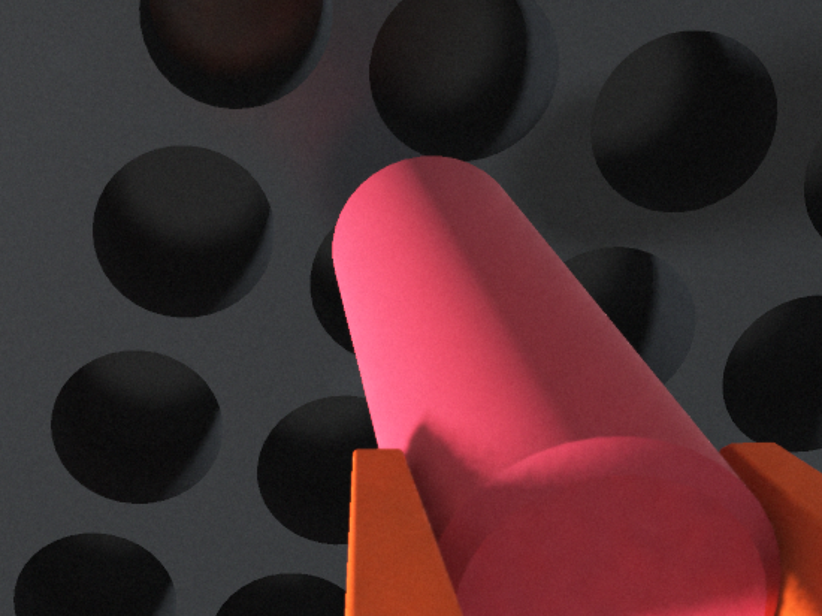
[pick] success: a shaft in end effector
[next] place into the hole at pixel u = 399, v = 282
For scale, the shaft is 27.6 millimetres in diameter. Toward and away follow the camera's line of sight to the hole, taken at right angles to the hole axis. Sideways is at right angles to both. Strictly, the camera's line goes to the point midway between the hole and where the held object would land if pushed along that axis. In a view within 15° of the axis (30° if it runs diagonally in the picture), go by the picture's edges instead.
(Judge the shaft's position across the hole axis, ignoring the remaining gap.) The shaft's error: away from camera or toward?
Toward the camera.

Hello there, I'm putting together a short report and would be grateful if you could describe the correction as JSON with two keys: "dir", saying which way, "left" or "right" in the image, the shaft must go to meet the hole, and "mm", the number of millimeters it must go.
{"dir": "left", "mm": 6.0}

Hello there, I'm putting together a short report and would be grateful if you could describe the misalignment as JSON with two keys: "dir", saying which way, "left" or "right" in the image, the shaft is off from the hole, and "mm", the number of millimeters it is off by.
{"dir": "right", "mm": 6.0}
